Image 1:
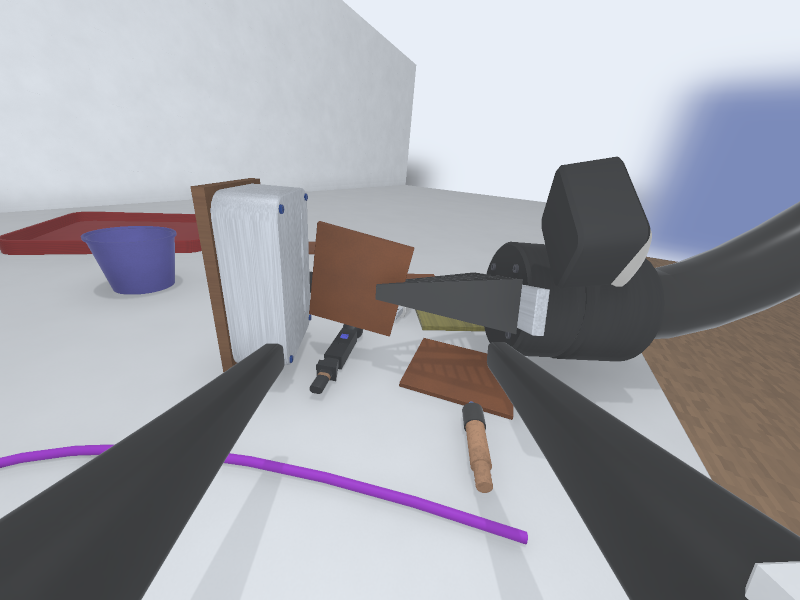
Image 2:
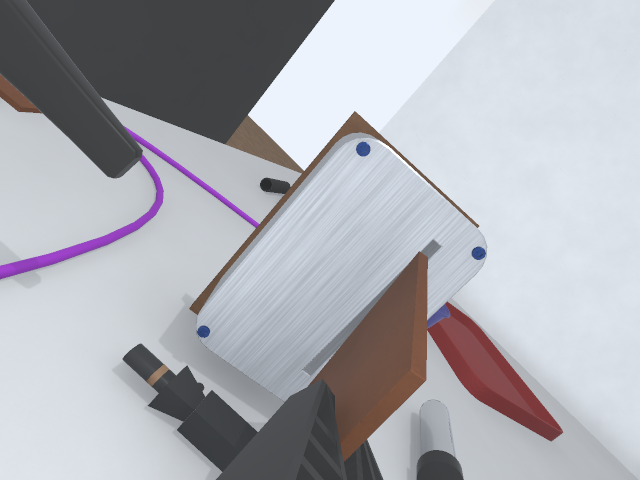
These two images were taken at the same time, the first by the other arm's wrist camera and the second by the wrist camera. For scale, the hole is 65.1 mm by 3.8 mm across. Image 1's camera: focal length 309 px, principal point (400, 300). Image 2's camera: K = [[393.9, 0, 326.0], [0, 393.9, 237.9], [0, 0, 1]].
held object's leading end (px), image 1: (313, 271)
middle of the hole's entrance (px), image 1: (302, 265)
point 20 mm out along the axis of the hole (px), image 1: (336, 267)
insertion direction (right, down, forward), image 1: [-0.99, -0.06, -0.09]
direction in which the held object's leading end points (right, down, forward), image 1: [-0.96, -0.27, 0.00]
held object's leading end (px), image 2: (362, 327)
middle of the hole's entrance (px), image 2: (368, 312)
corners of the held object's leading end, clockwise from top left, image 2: (419, 250), (427, 256), (315, 390), (308, 385)
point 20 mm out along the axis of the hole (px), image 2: (374, 346)
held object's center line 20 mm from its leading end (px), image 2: (350, 365)
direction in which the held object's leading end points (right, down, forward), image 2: [0.24, -0.31, 0.92]
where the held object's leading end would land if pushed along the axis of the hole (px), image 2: (360, 317)
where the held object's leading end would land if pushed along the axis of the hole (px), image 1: (302, 270)
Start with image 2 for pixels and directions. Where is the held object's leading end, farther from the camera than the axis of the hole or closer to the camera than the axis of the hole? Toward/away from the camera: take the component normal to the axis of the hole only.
farther
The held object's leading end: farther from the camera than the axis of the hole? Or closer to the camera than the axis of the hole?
farther
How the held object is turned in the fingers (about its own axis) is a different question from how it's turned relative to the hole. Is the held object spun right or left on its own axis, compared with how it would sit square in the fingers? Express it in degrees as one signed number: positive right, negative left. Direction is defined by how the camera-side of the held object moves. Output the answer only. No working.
-26
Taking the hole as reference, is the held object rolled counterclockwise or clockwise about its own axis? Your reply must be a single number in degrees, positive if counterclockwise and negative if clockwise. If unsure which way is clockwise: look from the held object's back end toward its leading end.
8
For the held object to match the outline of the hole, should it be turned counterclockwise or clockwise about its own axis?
clockwise
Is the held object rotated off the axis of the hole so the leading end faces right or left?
right
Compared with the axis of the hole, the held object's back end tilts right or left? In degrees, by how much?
13 degrees left
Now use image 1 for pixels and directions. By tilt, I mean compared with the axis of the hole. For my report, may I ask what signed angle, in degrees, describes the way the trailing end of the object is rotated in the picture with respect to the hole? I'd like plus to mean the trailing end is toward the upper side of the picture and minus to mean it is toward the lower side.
-12°
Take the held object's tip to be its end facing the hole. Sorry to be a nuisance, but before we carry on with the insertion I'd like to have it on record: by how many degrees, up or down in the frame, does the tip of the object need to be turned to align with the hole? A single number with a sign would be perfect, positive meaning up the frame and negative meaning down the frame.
-12°
